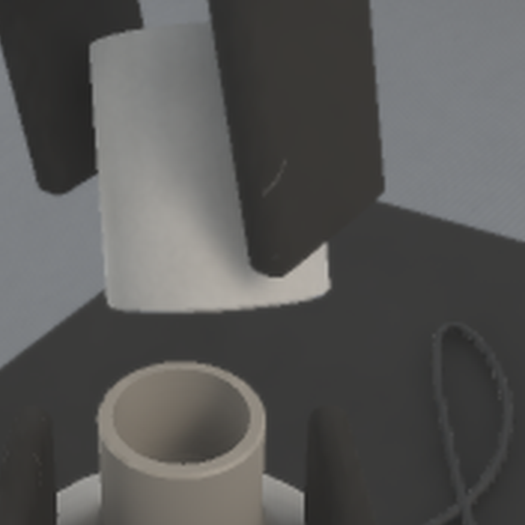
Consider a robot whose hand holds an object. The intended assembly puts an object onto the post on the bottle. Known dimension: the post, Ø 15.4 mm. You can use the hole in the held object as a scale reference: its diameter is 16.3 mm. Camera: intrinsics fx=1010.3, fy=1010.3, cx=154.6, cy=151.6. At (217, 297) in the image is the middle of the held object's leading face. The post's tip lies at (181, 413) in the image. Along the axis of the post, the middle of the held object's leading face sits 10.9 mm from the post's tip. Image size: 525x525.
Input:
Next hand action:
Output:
Swing the object's tail end 4.8° to the right and 29.3° nearer to the camera, pivoting on its leading end. Shift the object 3 mm to the left and 3 mm nearer to the camera. Then guide it straight on.
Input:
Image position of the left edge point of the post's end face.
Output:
(97, 412)
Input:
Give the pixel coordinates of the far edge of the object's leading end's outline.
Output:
(220, 286)
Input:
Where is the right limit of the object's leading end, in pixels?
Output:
(328, 290)
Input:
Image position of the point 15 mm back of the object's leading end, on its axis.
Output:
(205, 130)
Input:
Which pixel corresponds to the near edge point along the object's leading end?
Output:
(213, 311)
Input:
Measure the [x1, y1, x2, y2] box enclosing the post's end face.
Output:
[97, 360, 265, 476]
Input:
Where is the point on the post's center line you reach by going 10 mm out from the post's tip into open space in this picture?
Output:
(181, 325)
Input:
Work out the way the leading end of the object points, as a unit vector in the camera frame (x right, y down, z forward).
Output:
[0.07, 1.00, -0.04]
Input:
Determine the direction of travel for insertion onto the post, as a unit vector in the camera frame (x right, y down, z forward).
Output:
[0.01, 0.89, 0.46]
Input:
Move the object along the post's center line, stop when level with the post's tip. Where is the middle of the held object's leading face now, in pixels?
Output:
(215, 392)
